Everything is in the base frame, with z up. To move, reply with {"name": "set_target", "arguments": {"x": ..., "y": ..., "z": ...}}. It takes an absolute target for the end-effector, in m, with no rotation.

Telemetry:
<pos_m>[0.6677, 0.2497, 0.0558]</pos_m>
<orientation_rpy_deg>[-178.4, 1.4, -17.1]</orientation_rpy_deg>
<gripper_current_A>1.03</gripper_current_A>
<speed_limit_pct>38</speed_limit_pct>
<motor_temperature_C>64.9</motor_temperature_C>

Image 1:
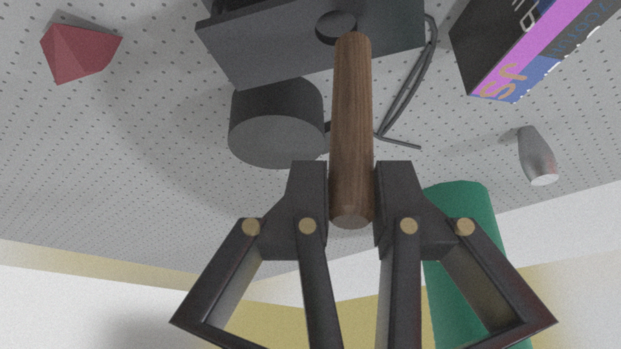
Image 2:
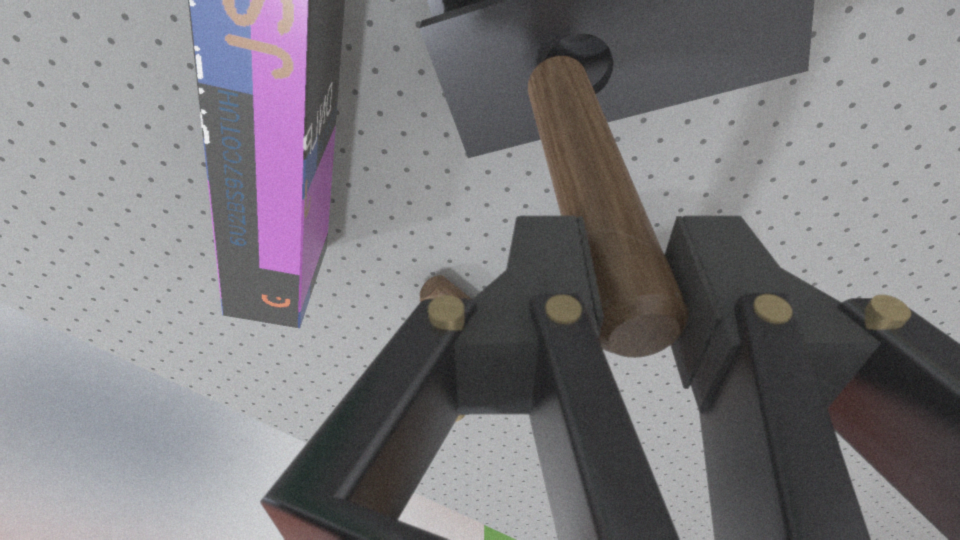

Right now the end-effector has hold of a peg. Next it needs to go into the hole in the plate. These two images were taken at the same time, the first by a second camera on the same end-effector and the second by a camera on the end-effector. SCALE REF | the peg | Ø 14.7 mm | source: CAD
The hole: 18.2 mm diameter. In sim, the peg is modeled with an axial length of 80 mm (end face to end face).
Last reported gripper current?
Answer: 1.03 A
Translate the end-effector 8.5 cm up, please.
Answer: {"name": "set_target", "arguments": {"x": 0.6677, "y": 0.2497, "z": 0.1408}}
